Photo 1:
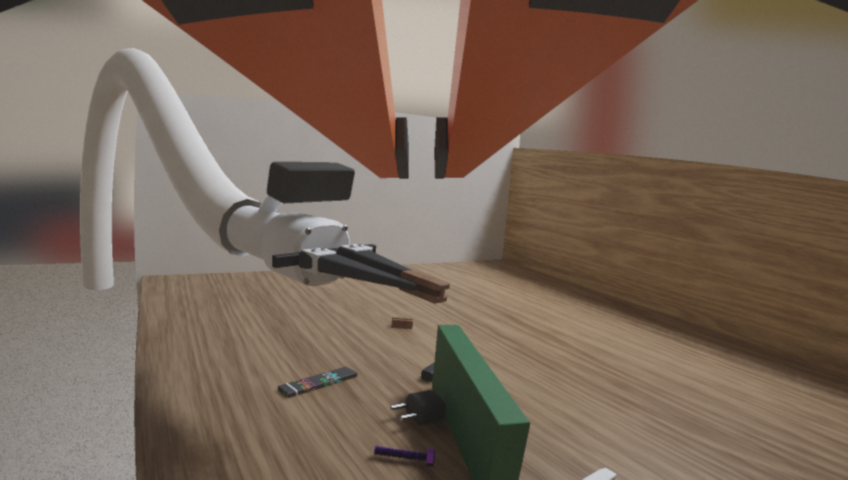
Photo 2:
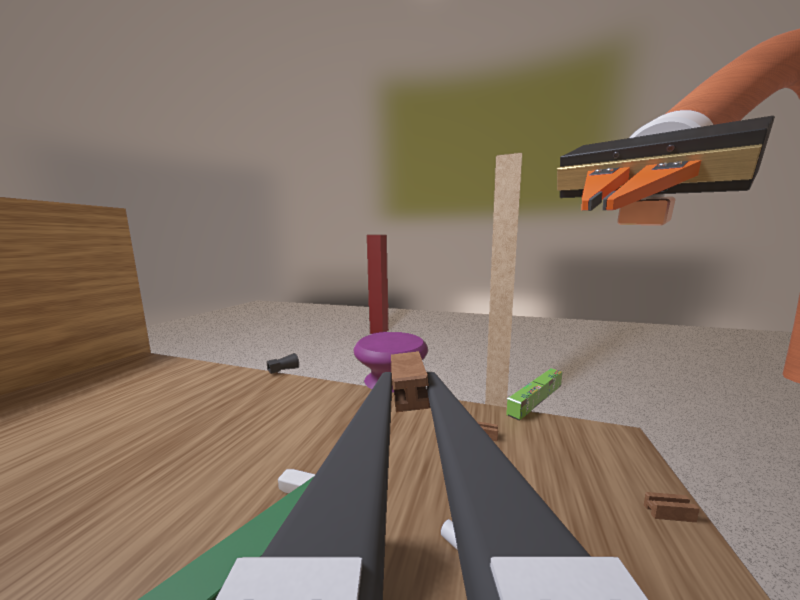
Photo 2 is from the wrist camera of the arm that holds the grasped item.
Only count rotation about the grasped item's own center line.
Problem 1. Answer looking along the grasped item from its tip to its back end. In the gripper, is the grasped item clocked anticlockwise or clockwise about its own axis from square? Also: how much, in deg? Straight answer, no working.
Clockwise, 5°
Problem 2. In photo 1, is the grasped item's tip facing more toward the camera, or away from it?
Toward
